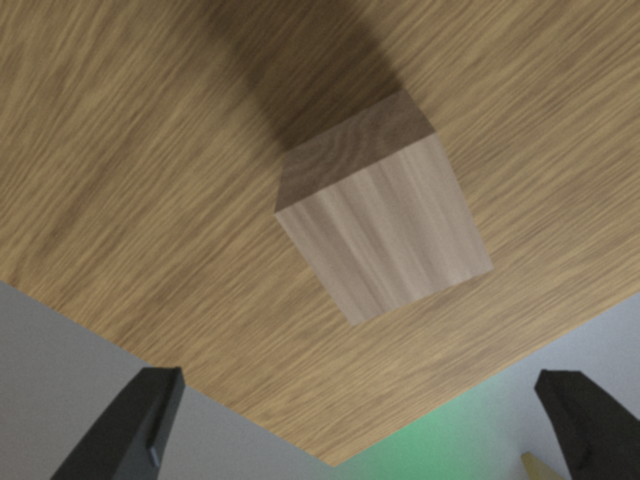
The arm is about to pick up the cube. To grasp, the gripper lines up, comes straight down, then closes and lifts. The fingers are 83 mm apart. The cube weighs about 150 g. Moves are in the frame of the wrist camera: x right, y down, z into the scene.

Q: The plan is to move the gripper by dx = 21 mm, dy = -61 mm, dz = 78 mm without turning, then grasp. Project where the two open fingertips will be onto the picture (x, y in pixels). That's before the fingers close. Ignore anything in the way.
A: (292, 169) and (491, 171)

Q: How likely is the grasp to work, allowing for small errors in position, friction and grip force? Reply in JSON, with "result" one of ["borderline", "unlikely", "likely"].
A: {"result": "unlikely"}
